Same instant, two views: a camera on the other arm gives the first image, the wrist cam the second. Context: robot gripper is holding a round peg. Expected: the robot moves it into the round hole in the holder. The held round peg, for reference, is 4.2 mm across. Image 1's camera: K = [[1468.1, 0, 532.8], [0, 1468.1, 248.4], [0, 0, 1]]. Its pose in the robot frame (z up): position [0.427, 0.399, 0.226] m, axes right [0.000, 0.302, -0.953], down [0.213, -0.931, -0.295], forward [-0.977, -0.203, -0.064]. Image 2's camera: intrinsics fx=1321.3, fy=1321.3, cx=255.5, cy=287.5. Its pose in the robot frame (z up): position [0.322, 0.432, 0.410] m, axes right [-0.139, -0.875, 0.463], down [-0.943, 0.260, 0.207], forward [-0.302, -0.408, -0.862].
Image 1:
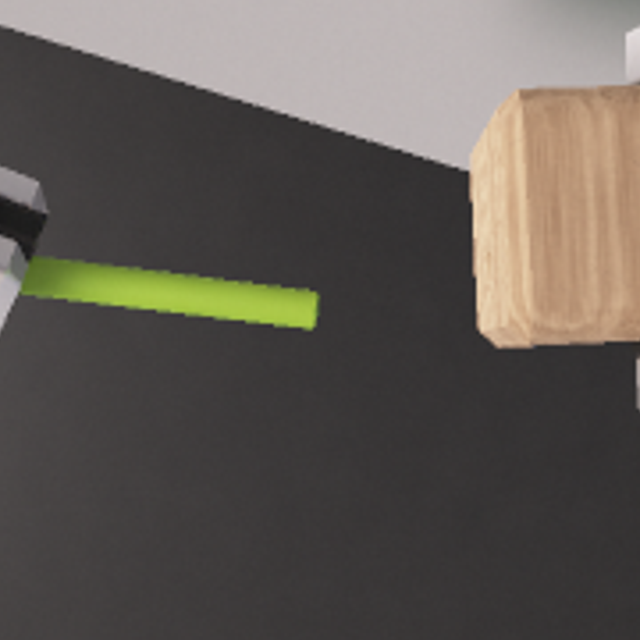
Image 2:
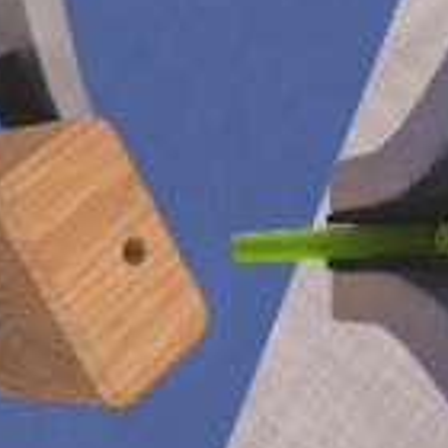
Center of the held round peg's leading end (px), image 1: (316, 310)
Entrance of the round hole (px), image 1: (488, 268)
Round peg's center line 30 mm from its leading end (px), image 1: (38, 276)
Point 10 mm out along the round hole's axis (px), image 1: (399, 272)
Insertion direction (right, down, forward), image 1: [0.99, -0.04, 0.12]
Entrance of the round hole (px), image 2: (136, 251)
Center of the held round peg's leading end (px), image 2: (240, 247)
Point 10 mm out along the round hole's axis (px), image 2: (177, 249)
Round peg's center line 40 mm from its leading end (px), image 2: (410, 239)
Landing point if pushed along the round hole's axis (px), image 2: (157, 251)
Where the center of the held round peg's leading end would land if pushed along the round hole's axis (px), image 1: (488, 302)
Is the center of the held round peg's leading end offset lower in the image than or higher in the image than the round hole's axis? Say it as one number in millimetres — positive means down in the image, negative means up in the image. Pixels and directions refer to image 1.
3.8
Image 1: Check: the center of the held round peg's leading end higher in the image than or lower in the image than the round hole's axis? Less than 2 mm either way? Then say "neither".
Lower
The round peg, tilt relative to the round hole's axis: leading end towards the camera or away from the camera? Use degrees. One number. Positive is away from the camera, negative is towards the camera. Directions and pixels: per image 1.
5
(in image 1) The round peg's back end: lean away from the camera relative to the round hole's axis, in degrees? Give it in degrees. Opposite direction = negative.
-5
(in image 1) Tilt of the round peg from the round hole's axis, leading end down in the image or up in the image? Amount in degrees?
Down, 10°
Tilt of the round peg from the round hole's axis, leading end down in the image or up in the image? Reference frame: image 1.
Down
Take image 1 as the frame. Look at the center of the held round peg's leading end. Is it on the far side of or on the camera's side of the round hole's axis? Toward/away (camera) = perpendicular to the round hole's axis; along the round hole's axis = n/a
Far side
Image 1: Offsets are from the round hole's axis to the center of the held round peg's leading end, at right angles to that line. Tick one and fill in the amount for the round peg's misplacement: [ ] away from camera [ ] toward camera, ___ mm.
Away from camera, 2.2 mm
